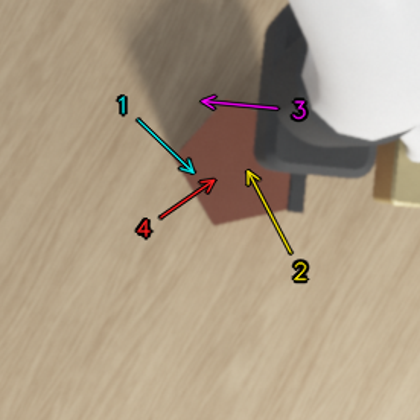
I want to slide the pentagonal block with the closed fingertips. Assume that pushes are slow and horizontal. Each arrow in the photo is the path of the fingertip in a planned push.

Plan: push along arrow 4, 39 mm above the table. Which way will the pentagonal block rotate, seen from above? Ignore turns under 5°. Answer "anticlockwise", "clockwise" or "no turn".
no turn
